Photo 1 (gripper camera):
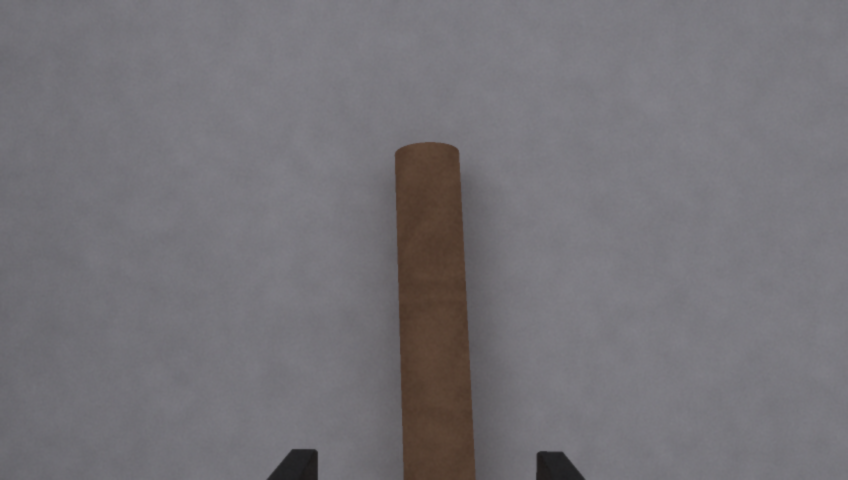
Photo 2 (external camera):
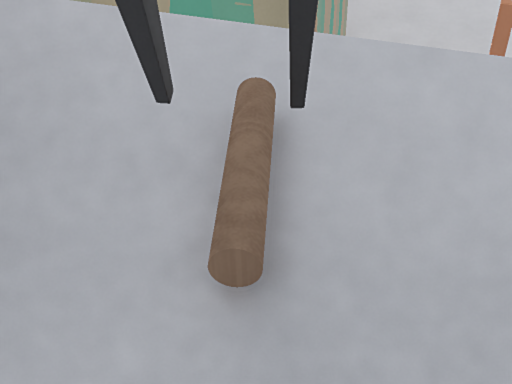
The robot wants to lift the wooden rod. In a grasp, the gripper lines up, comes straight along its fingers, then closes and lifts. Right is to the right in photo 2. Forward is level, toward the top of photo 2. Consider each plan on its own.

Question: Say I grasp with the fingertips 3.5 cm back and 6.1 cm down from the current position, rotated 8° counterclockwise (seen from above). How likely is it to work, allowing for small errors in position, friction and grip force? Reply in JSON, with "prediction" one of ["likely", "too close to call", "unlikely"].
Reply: {"prediction": "too close to call"}

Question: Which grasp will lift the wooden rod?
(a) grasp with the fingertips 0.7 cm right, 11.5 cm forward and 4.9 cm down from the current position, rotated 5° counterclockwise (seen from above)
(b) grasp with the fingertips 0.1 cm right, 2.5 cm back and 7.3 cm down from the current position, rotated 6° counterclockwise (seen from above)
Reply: (b)

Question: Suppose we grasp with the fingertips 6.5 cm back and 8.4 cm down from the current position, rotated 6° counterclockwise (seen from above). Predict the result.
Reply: A finger hits the table on the way in.

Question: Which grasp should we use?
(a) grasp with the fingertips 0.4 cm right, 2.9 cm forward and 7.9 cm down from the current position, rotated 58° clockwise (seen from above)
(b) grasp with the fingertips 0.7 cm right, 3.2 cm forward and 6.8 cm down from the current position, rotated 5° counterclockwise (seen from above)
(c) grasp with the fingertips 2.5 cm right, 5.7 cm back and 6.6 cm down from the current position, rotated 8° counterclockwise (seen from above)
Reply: (b)

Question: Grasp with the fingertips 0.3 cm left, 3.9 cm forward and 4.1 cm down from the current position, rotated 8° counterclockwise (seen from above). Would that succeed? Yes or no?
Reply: No
